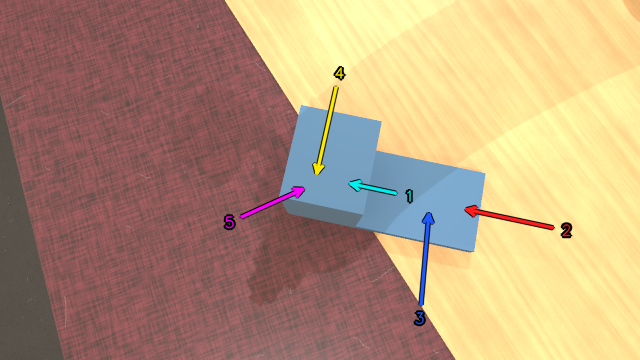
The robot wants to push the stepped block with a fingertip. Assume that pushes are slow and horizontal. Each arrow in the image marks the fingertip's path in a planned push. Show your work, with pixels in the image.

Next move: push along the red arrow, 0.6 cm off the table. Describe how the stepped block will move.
Center of mass: (349, 178)
Path: (552, 227) to (467, 209)
The line of the push goes through the center of mass.
That leaves almost no lever to turn it.
Answer: It slides along with almost no turn.
